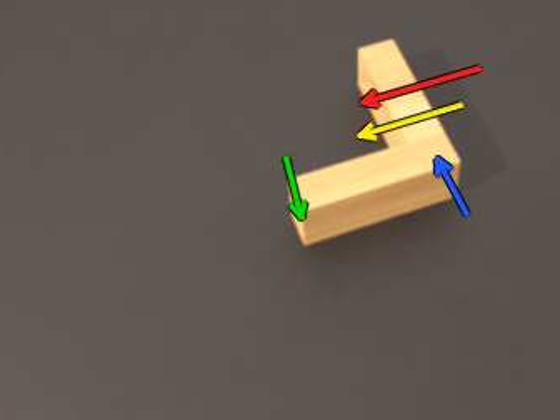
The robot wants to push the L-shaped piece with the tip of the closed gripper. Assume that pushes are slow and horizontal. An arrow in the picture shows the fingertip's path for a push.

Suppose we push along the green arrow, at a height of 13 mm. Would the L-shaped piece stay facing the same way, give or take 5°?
No
